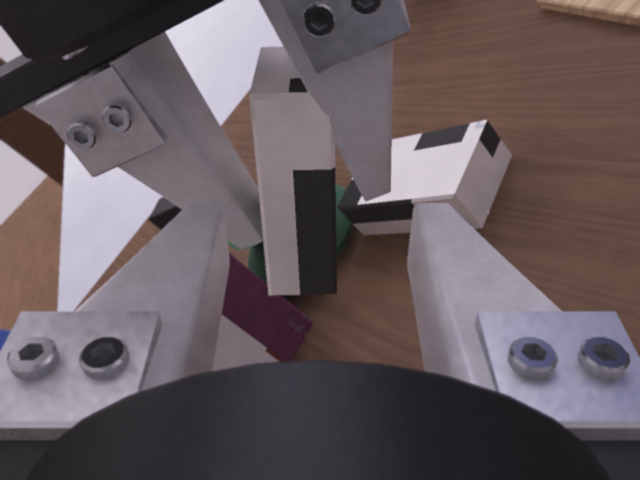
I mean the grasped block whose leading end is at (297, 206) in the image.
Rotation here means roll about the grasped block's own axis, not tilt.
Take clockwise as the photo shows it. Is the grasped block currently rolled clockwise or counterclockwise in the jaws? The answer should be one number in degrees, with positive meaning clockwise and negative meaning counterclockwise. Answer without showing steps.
24

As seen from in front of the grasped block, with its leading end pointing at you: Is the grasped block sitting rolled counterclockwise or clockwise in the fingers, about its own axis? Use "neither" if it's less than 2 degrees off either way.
Clockwise

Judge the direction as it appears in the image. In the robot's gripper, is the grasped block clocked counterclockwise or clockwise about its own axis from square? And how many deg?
24 degrees clockwise

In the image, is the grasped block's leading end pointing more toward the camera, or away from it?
Toward
